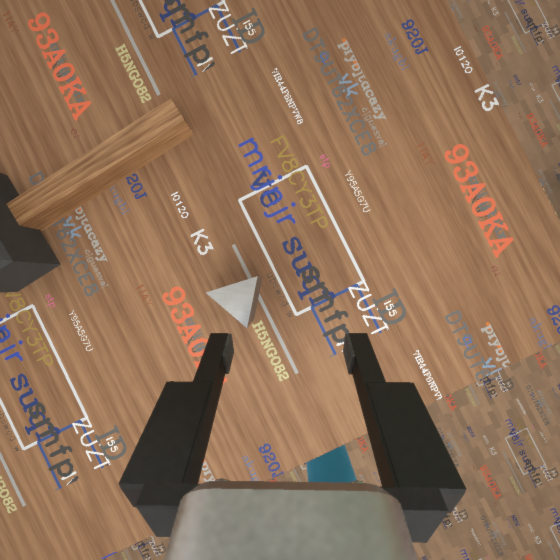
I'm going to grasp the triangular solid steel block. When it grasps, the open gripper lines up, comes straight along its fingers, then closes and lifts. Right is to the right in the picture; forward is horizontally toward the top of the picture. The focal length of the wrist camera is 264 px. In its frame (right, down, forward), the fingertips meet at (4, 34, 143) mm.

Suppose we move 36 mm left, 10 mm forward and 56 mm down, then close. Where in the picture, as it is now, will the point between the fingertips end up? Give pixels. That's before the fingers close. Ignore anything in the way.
(240, 311)

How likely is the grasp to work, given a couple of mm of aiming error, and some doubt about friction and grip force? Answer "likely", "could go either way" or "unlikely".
unlikely
